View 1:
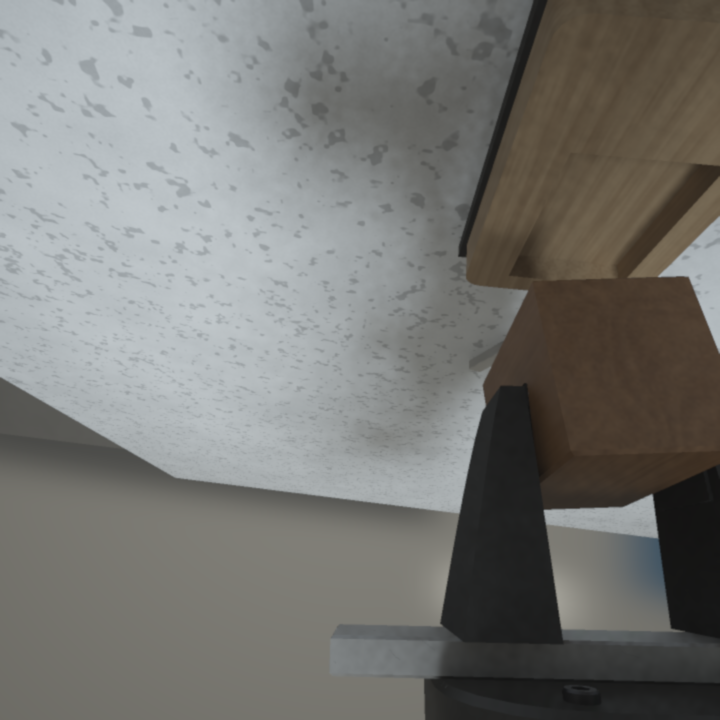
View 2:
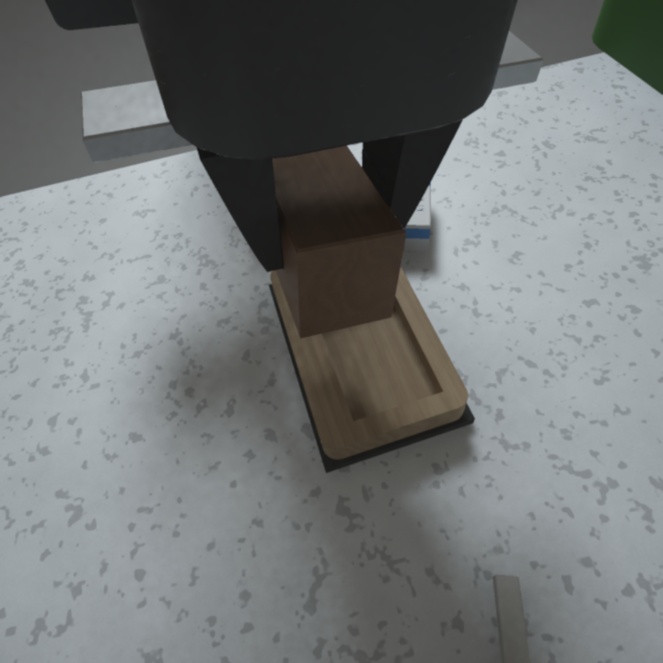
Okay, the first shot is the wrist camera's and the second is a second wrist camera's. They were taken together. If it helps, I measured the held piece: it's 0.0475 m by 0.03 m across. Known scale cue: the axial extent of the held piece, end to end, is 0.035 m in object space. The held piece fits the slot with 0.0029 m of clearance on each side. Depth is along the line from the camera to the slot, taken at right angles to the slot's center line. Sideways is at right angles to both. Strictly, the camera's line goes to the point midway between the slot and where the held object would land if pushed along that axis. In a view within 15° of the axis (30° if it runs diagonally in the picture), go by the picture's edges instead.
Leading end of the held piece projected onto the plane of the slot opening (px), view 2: [334, 340]
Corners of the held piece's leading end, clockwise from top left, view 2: [268, 245], [341, 231], [388, 317], [302, 337]
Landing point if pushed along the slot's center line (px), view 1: [560, 203]

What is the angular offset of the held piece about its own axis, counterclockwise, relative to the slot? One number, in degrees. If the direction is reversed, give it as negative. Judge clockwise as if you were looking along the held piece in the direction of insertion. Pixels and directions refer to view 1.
+1
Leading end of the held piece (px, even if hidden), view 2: [324, 279]
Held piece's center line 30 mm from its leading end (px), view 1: [598, 464]

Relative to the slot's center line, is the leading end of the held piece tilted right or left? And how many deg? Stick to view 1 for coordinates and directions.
Left, 10°
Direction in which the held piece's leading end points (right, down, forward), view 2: [-0.02, 0.65, 0.76]
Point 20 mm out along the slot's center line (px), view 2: [373, 320]
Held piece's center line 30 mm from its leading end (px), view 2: [325, 204]
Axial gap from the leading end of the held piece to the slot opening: 39 mm

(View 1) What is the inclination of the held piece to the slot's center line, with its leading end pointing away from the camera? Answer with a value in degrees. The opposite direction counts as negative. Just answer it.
+1
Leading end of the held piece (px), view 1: [566, 337]

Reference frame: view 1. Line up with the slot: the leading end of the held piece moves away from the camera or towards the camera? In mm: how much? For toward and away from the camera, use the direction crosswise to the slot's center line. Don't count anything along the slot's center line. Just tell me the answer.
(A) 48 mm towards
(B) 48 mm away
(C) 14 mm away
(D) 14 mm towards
C

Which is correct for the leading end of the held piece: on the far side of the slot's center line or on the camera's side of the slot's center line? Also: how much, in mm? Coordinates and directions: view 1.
Camera's side, 14 mm
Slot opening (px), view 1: [598, 230]
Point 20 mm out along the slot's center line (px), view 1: [603, 293]
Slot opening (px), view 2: [374, 349]
